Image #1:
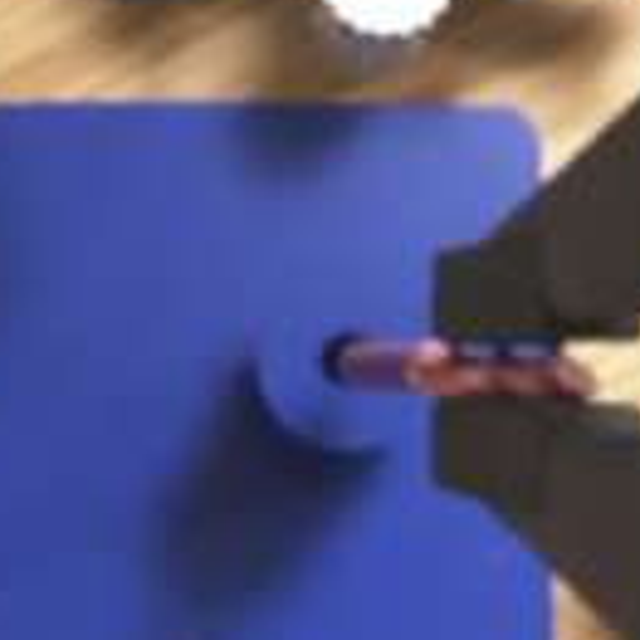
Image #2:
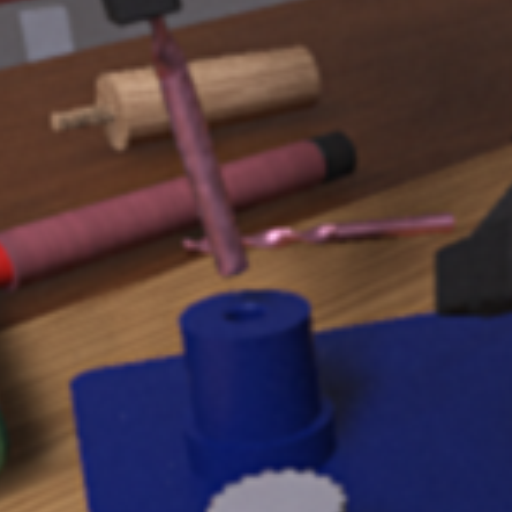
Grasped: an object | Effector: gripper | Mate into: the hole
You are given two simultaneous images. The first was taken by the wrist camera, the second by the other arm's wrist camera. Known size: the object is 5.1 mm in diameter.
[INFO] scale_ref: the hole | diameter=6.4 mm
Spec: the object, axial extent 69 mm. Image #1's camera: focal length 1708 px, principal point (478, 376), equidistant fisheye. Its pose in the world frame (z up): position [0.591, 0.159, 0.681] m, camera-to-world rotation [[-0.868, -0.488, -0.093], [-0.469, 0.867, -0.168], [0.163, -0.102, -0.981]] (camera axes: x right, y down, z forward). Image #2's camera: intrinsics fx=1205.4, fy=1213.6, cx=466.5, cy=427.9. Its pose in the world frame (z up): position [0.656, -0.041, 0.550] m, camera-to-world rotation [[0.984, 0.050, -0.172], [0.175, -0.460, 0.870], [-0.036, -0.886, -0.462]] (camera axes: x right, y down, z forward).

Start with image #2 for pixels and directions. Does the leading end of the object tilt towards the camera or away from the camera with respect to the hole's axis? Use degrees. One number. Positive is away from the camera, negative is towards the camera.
-5

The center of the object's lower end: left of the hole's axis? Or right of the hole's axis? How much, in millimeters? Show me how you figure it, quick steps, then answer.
Leading end at (234, 272), hole at (245, 312)
Gap along the axis ≈ 6.5 mm
Pushed straight in, it lands at (239, 310)
Its miss has a component of 5.1 px left
Scale that way ≈ 6.28 px/mm
Offset = 5.1 / 6.28 = 0.8 mm
=> Left, 0.8 mm

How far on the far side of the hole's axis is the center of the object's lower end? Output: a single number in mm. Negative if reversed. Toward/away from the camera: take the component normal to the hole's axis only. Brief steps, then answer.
Leading end at (234, 272), hole at (245, 312)
Gap along the axis ≈ 6.5 mm
Pushed straight in, it lands at (239, 310)
Its miss has a component of 2.7 px away from the camera
Scale that way ≈ 2.27 px/mm
Offset = 2.7 / 2.27 = 1.2 mm
=> 1.2

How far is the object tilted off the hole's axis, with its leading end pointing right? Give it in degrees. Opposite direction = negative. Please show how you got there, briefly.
Leading end at (234, 272)
30 mm back along its center line: (175, 81)
If it were straight, that would be at (209, 79)
The difference has a component of 34.0 px left
At about 6.84 px/mm, that's 34.0 / 6.84 = 5.0 mm
Its tail end leans asin(5.0 / 30) = 10° that way, so its leading end points right
=> 10
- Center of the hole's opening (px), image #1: (347, 362)
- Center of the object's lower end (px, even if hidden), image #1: (357, 366)
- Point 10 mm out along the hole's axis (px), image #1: (354, 352)
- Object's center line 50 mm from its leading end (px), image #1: (497, 371)
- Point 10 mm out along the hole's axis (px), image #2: (237, 253)
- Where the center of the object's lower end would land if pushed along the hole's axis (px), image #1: (352, 372)

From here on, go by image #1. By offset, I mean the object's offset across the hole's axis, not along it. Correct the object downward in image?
No

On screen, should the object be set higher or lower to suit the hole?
higher
